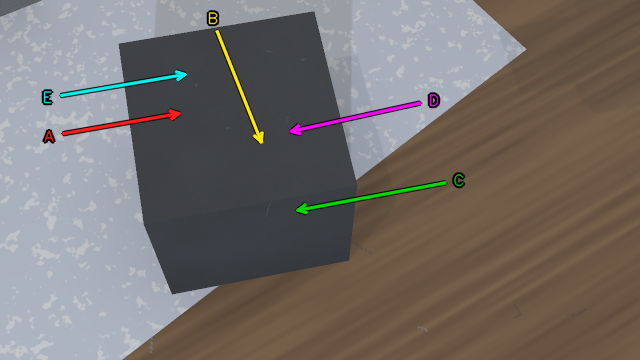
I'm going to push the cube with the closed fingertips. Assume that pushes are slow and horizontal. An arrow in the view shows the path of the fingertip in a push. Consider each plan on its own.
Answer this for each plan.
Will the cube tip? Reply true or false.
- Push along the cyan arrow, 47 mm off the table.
false
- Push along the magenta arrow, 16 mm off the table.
false
